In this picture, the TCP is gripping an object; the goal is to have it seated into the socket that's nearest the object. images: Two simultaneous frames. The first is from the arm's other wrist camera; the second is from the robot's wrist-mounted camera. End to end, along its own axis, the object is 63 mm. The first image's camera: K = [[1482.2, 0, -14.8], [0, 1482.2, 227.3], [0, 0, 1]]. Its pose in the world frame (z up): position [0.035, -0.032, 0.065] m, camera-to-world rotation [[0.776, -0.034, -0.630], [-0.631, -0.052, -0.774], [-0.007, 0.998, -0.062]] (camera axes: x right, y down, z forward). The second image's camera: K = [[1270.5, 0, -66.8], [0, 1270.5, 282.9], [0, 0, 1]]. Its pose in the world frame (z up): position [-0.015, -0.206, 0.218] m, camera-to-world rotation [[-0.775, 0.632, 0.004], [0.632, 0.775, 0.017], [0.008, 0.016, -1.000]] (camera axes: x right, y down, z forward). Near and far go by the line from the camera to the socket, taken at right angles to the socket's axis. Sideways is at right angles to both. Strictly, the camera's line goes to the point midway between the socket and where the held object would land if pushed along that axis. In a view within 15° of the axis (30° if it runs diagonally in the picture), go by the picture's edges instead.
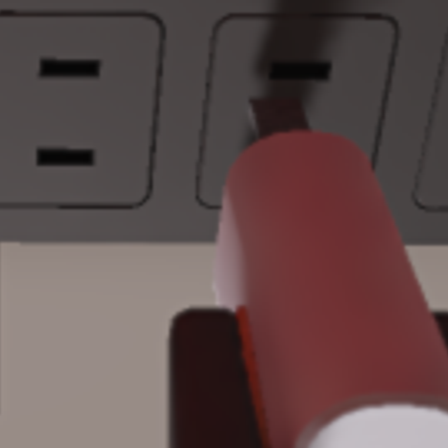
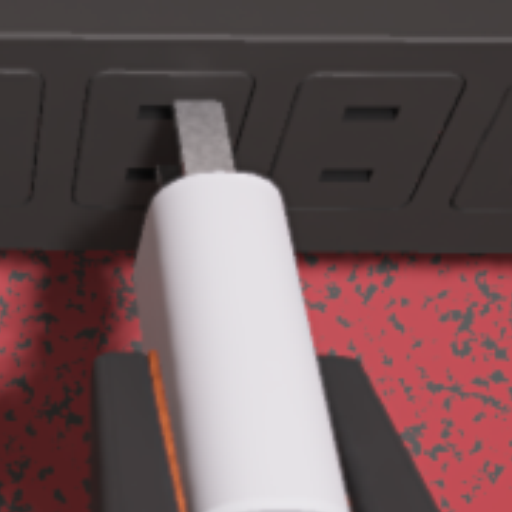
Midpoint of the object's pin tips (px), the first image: (265,146)
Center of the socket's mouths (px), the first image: (293,115)
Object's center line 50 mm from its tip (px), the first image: (347,413)
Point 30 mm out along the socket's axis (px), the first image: (342,255)
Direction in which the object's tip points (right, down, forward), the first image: [0.00, -0.56, 0.83]
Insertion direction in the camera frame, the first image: [0.00, -0.56, 0.83]
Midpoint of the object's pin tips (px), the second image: (187,136)
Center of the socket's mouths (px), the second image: (158,144)
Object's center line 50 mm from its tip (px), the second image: (239,454)
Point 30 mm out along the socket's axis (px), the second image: (183,317)
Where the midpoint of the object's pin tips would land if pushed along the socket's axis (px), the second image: (186,127)
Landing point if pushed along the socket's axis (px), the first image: (263,139)
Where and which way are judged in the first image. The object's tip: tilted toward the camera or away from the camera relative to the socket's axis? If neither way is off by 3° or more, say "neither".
neither
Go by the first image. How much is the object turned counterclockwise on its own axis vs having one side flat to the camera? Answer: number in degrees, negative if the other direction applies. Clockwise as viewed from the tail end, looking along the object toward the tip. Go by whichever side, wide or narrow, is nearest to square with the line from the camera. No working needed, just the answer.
-22
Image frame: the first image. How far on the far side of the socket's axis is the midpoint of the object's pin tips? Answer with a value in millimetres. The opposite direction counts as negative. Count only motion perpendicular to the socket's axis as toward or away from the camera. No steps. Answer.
+1.9
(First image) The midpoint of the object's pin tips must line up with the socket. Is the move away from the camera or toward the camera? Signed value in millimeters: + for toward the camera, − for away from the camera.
+1.9
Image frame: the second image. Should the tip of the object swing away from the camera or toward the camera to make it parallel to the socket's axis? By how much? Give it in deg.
0°
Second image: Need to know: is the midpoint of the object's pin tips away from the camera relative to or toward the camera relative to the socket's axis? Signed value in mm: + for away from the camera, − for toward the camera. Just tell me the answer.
-2.4
